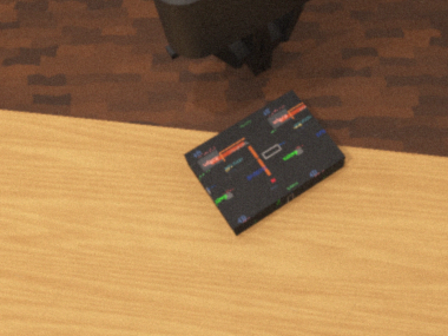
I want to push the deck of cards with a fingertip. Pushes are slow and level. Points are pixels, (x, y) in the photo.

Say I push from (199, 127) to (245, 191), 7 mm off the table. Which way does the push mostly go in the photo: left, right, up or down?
down

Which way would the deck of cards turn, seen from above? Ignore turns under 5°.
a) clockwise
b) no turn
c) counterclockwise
c
